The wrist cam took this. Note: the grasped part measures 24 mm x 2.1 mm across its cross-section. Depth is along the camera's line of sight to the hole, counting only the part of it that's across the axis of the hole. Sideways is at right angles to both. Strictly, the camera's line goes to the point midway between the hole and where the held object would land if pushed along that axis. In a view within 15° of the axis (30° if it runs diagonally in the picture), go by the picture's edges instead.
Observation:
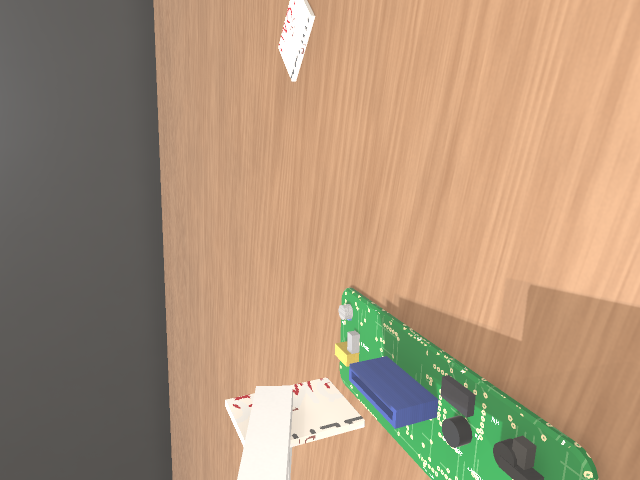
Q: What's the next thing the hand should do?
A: It's lined up and straight, so slide it straight in.
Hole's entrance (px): (370, 393)
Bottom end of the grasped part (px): (344, 400)
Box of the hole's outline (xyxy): [351, 370, 392, 420]
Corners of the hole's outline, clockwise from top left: (351, 370), (392, 412), (392, 420), (351, 377)
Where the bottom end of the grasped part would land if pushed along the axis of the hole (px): (370, 394)
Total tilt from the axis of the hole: 0°
